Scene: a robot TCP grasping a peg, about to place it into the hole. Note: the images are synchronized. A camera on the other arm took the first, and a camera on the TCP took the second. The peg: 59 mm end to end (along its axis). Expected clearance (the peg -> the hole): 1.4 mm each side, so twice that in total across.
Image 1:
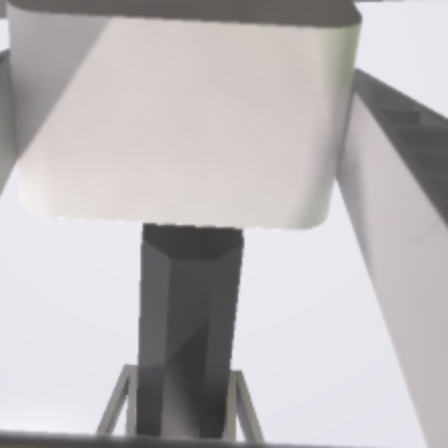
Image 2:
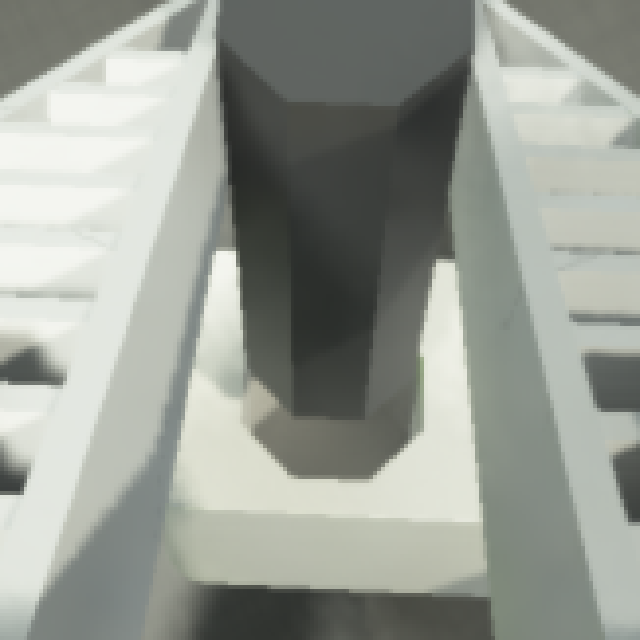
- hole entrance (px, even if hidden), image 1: (194, 176)
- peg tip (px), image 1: (192, 227)
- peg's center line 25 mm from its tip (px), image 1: (185, 332)
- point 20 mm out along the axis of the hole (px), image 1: (187, 269)
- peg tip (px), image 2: (331, 338)
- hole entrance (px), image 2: (333, 389)
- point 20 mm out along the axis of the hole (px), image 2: (337, 316)
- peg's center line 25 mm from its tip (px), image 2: (336, 228)
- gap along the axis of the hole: 11.5 mm
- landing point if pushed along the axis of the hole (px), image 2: (330, 378)
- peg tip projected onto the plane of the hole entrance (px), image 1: (196, 172)
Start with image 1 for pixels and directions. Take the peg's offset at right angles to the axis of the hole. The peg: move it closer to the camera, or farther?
Closer
